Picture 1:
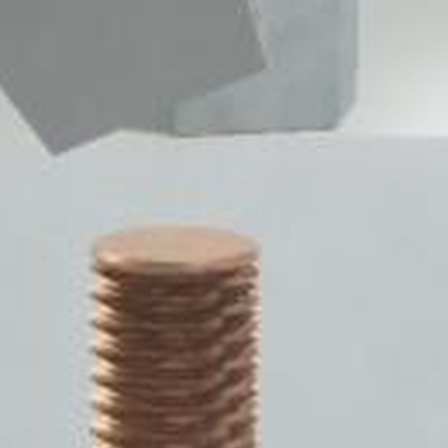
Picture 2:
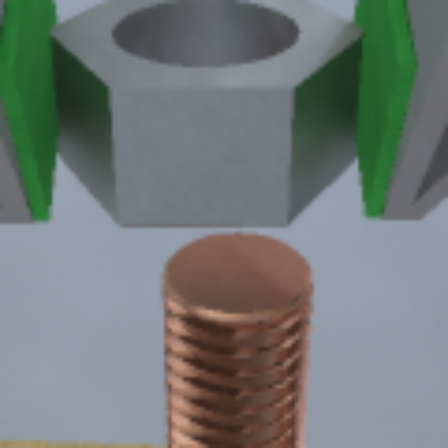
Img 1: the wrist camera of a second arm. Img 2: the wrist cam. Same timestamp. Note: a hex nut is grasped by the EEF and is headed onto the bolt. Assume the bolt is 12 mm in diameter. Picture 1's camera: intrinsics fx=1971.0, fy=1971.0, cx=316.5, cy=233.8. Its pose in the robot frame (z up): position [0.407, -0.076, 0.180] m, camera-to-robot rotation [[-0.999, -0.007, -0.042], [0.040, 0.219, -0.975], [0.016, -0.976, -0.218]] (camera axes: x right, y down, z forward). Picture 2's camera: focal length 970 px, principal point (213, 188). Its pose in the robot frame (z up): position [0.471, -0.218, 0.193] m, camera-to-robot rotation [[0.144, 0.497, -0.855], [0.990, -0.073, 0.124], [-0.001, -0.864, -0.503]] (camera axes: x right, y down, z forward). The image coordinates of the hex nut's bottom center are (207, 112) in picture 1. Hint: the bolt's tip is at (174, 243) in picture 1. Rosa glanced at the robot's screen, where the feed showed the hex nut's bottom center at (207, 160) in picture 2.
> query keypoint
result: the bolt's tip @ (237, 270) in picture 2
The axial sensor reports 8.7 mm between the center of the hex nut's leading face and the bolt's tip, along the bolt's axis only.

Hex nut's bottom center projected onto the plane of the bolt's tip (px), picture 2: (207, 257)

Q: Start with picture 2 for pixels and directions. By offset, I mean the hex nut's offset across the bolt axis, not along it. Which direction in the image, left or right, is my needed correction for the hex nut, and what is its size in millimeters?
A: Right, 2.3 mm
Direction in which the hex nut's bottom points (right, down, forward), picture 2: [0.00, 0.86, 0.50]
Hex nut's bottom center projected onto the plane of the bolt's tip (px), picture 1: (206, 236)
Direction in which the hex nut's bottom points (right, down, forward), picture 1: [-0.02, 0.98, 0.21]

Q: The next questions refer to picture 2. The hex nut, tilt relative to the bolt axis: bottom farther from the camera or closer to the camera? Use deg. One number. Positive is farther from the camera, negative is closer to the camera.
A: 0
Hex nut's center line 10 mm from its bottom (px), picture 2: (206, 33)

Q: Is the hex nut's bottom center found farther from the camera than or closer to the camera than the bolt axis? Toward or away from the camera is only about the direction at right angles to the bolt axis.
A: Farther
